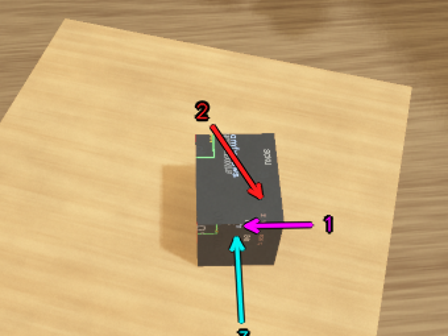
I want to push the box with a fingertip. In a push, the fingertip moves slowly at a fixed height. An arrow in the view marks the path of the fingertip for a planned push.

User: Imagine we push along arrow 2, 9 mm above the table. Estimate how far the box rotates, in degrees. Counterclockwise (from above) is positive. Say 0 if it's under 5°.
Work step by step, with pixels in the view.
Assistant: The push goes from [212, 126] to [260, 196].
In the view, it goes mostly down.
The center of mass is at [235, 200]. Projected to the push's height, it's at [234, 213].
The push's line passes right of the center of mass.
Pushing down, right of the center of mass, turns it clockwise.
Answer: -38
